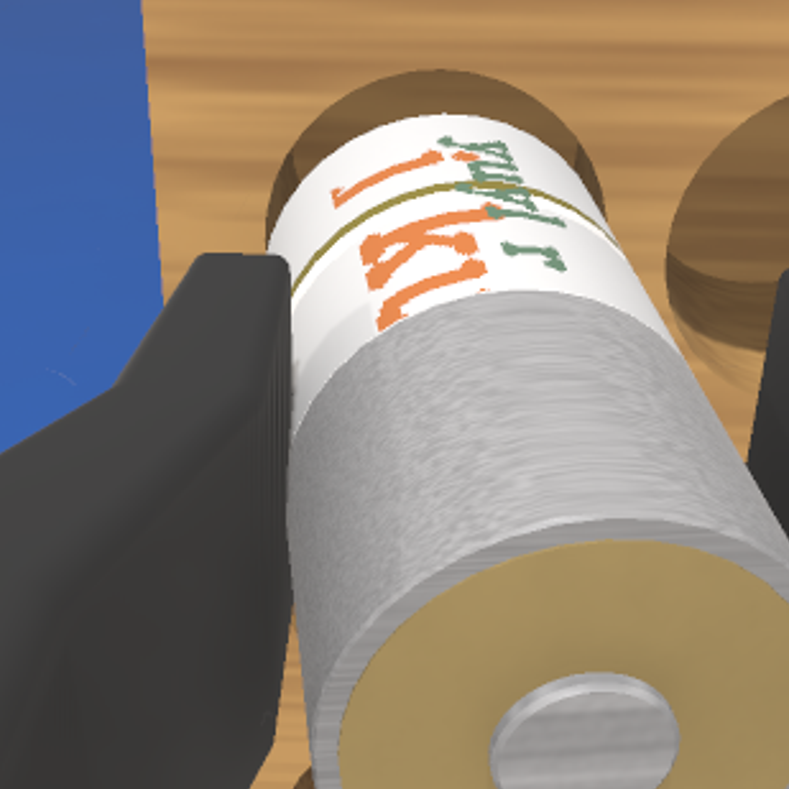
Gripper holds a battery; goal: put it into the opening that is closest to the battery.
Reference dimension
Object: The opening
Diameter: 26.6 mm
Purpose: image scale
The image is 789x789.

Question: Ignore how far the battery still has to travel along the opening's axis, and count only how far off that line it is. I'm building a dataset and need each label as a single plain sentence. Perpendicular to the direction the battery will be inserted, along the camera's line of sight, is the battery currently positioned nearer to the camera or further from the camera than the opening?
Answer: It is positioned further from the camera.
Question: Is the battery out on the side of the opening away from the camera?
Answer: Yes
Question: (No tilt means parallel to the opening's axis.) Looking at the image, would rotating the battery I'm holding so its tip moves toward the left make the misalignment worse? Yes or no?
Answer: Yes
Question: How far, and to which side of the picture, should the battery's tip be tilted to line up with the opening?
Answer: 8° to the right
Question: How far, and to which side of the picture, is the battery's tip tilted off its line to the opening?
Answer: 8° to the left
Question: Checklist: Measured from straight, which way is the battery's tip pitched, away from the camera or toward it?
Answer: The tip is pitched 3° toward the camera.
